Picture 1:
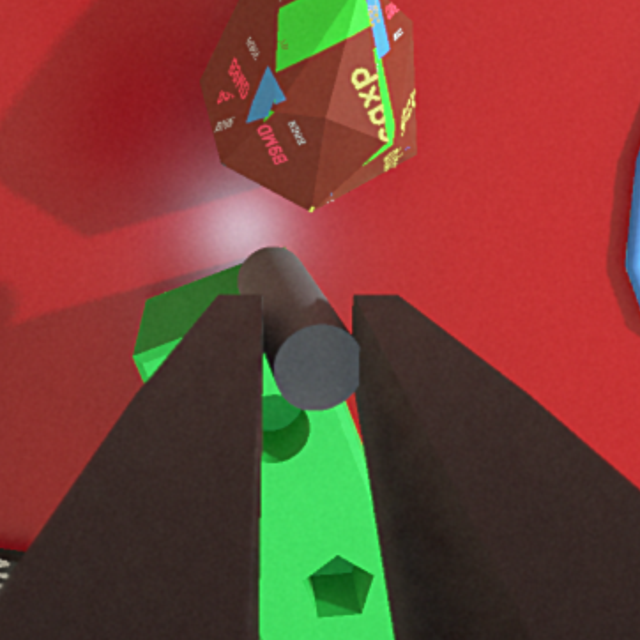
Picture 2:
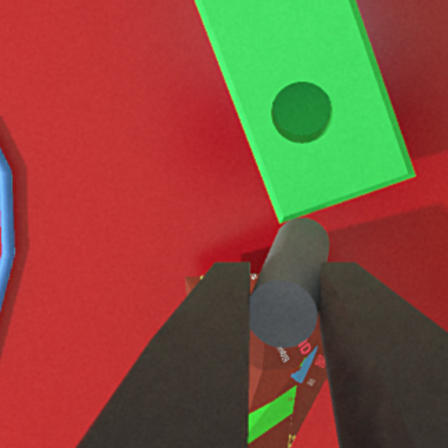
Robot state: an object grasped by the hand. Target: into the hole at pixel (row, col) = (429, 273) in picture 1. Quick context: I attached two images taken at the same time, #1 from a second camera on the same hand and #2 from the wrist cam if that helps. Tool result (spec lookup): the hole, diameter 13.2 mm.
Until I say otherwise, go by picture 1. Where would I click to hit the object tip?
(271, 279)
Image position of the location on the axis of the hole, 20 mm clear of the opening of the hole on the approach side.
(281, 488)
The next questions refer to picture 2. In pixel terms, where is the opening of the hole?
(302, 112)
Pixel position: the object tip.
(302, 243)
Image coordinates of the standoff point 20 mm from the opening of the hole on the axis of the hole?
(302, 124)
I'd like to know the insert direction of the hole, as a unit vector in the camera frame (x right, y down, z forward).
[0.06, -0.19, 0.98]
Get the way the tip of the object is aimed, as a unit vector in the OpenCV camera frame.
[0.15, -0.20, 0.97]
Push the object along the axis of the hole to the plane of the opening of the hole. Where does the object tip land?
(302, 241)
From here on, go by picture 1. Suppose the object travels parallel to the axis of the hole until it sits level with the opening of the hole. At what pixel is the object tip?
(271, 276)
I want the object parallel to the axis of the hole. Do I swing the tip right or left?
Right
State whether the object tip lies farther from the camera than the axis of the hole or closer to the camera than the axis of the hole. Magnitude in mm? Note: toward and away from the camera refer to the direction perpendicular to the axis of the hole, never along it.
Closer, 28.0 mm
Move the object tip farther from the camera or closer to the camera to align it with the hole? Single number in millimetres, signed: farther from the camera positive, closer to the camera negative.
28.0
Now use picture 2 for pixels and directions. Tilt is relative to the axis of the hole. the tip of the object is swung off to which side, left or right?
right
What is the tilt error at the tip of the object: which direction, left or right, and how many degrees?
Right, 5°
